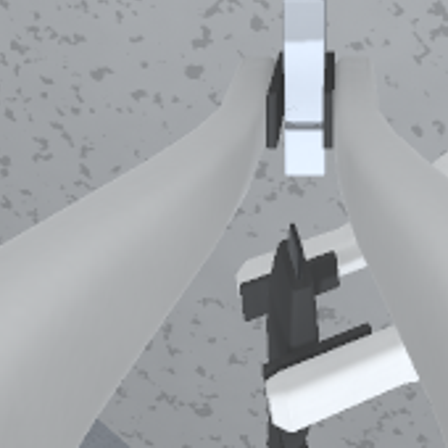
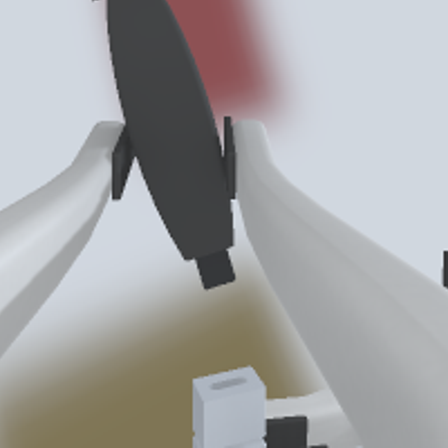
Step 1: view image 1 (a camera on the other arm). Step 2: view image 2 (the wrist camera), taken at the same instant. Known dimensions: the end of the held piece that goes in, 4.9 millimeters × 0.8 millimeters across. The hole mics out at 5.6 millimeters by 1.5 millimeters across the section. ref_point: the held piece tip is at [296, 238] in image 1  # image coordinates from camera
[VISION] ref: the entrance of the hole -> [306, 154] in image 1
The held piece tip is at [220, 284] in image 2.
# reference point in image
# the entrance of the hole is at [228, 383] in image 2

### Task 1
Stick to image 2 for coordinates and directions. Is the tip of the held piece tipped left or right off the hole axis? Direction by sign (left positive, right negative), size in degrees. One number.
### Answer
-17
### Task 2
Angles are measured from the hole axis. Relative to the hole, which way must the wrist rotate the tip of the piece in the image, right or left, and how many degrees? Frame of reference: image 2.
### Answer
Left, 17 degrees
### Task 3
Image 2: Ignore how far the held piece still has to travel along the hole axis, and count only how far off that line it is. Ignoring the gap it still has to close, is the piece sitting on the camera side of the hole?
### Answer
No
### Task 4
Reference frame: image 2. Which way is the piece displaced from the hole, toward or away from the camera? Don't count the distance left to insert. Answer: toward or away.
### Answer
away
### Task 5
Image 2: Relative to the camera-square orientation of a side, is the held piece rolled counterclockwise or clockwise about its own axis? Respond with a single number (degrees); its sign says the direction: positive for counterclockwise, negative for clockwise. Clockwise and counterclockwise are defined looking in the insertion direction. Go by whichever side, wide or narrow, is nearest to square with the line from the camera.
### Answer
-8
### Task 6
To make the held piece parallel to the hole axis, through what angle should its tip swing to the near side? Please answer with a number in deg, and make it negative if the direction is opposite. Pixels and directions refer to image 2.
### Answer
3
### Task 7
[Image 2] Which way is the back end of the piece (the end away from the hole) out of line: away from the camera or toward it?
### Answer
Toward it
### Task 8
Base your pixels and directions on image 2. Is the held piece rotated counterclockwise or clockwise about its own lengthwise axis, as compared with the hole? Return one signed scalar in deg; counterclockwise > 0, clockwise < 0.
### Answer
-21
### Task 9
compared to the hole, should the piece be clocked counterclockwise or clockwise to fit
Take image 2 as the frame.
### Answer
counterclockwise
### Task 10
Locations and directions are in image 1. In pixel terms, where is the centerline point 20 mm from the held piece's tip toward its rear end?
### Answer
[292, 328]
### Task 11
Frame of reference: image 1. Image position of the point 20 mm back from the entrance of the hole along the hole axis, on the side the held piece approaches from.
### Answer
[307, 290]
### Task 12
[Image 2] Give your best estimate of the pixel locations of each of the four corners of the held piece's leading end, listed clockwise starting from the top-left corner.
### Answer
[204, 287], [235, 277], [236, 280], [204, 290]
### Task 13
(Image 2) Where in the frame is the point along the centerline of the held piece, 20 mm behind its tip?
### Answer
[179, 149]
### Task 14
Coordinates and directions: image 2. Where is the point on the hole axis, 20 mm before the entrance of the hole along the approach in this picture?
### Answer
[226, 233]
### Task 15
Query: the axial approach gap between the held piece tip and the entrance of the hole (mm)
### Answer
13 mm
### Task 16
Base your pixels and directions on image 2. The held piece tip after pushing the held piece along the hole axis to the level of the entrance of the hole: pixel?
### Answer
[221, 377]
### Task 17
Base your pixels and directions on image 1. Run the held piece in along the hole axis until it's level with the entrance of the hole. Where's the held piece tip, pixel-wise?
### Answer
[295, 152]
